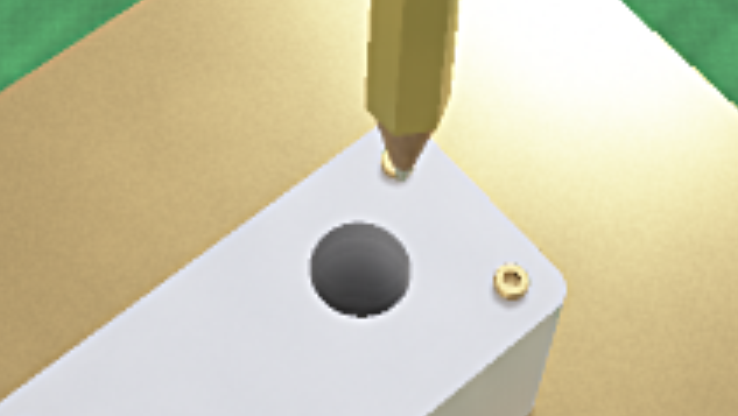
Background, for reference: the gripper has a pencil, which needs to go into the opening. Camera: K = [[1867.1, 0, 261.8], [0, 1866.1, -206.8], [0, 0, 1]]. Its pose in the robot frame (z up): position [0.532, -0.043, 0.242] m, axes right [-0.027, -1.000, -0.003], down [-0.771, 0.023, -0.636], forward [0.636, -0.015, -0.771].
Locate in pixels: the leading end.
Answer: (401, 178)

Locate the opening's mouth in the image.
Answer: (360, 269)

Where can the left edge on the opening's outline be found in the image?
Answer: (309, 263)

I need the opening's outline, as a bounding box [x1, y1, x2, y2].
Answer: [309, 222, 411, 317]

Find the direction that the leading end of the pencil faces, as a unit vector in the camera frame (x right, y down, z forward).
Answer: [0.01, 0.71, 0.71]

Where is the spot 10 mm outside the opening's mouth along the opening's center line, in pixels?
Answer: (363, 230)

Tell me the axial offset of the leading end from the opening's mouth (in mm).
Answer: 28 mm

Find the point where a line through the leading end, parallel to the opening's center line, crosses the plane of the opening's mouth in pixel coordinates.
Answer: (388, 291)

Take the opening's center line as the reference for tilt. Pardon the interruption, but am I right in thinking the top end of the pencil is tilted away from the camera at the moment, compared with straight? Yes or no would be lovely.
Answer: Yes

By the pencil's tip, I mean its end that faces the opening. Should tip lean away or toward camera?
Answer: away

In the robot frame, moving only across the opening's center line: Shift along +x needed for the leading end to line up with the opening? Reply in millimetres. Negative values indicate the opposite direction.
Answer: +3

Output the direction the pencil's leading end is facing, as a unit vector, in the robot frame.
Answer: [-0.10, 0.00, -1.00]

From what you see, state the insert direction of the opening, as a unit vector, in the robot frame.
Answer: [0.00, 0.00, -1.00]

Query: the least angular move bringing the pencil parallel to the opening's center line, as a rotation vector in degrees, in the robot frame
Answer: [0, -6, 0]

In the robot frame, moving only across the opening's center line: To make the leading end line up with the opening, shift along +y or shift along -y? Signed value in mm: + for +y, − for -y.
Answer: +3

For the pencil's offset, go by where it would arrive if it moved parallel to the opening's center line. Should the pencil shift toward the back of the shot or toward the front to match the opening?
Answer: Toward the back

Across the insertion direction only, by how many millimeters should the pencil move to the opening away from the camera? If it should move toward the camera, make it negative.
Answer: +2 mm
